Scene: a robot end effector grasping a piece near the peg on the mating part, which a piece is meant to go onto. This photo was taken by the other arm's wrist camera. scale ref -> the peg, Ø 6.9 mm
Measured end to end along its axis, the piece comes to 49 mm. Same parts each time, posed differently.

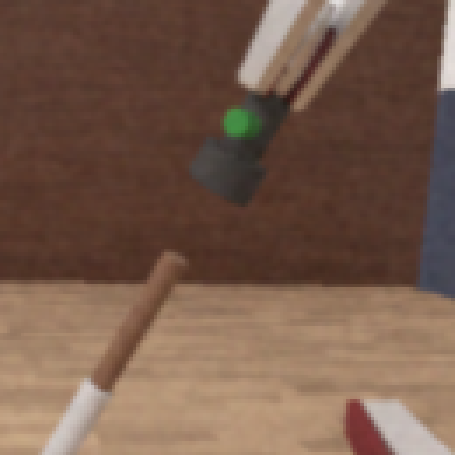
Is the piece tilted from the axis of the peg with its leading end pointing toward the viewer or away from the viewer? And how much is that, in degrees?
0°
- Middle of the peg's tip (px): (176, 257)

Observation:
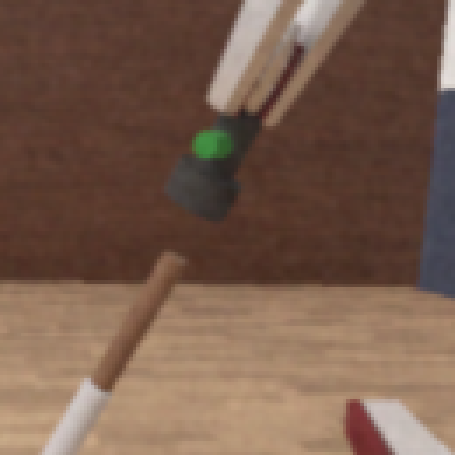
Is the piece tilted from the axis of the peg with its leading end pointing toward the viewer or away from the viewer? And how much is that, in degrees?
Away, 3°
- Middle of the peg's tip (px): (176, 257)

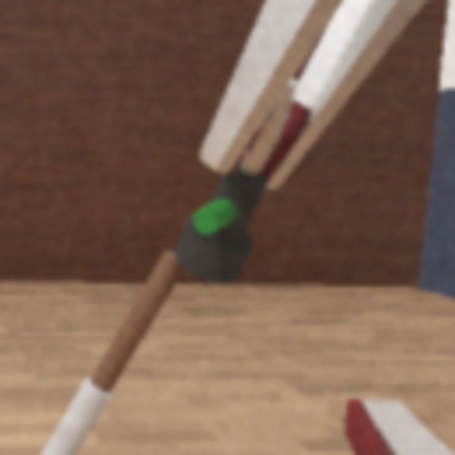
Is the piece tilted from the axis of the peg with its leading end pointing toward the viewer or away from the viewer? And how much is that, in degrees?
Away, 14°
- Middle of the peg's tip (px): (176, 257)

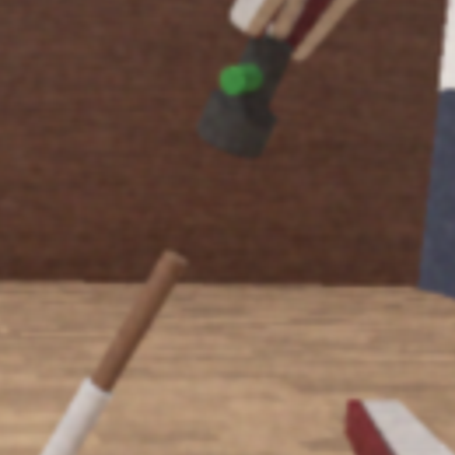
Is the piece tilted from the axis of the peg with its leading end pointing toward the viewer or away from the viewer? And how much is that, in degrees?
Away, 11°
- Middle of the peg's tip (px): (176, 257)
